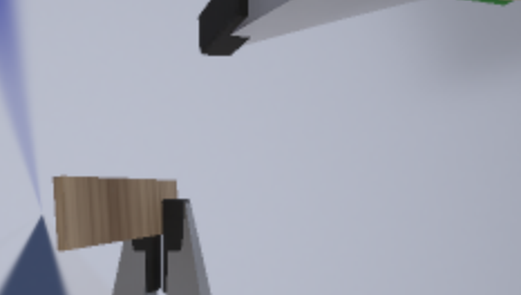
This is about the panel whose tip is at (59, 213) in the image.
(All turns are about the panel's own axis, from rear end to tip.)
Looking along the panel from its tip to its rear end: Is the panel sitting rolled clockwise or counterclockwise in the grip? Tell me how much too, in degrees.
counterclockwise, 3°
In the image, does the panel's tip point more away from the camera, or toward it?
toward
